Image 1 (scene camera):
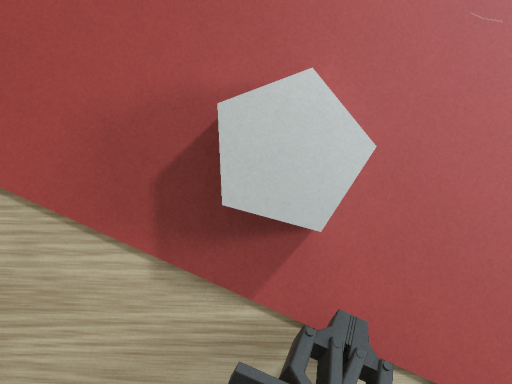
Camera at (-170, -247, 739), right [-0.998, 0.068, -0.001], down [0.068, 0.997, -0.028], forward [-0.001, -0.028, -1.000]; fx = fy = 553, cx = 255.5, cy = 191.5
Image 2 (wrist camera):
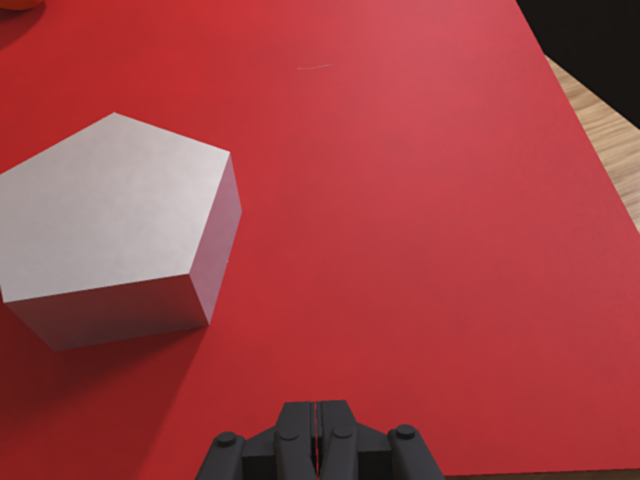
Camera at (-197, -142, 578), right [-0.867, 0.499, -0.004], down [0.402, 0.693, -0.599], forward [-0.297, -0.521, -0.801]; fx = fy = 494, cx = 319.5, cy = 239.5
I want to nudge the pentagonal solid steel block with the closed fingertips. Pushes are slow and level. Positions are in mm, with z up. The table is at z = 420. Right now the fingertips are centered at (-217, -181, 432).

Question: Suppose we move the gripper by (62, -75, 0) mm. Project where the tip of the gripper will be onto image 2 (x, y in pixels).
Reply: (41, 317)

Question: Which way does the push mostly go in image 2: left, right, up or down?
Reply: left

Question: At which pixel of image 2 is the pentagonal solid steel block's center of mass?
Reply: (122, 227)

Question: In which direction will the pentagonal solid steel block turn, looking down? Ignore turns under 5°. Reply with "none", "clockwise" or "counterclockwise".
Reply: clockwise

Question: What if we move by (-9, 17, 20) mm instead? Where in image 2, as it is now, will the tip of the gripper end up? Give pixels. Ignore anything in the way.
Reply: (382, 441)

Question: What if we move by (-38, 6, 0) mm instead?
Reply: (434, 377)
